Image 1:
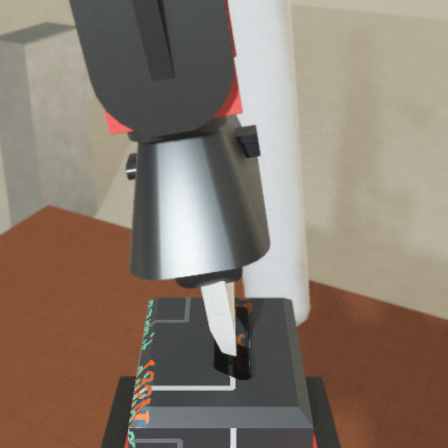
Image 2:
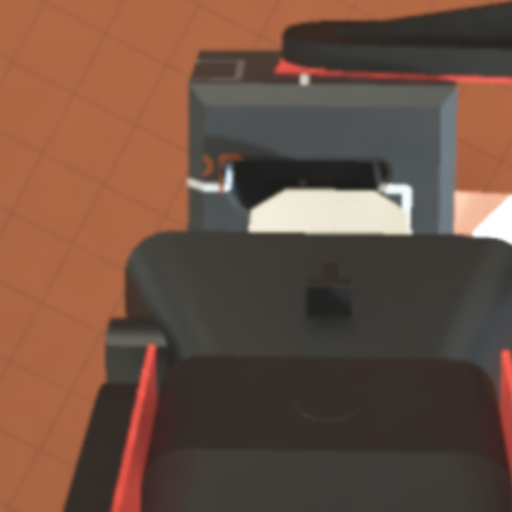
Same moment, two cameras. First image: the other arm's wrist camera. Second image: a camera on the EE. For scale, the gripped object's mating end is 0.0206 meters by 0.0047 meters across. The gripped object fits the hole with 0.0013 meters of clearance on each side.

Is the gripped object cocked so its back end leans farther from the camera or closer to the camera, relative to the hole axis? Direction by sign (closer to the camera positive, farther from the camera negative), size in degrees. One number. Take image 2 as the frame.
-10
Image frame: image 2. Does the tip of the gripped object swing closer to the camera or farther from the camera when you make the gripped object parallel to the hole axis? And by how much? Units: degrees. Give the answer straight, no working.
10° farther
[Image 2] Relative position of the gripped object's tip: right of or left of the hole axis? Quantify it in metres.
0.004 m right
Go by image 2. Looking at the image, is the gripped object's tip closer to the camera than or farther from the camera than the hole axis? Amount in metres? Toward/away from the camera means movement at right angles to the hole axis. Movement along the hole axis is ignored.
0.001 m farther
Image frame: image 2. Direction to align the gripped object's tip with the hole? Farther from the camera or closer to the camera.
Closer
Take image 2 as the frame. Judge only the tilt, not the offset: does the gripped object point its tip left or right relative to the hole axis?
Right
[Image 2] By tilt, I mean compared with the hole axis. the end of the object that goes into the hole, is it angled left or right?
right
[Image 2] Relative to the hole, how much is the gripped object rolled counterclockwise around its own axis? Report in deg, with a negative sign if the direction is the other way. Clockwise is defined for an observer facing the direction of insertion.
0
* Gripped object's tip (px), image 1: (228,336)
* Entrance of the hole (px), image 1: (232,337)
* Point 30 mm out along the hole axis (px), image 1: (233,206)
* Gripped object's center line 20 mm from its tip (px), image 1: (211,247)
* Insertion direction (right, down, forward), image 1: [0.00, 0.92, 0.38]
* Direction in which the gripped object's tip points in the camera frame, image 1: [0.17, 0.92, 0.35]
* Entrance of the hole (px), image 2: (304,187)
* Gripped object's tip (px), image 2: (329,200)
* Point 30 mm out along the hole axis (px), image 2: (304,265)
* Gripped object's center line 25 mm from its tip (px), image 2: (329,299)
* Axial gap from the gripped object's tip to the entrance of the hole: 0.003 m
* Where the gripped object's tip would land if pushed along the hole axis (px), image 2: (329,193)
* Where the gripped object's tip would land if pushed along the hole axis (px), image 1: (228,349)
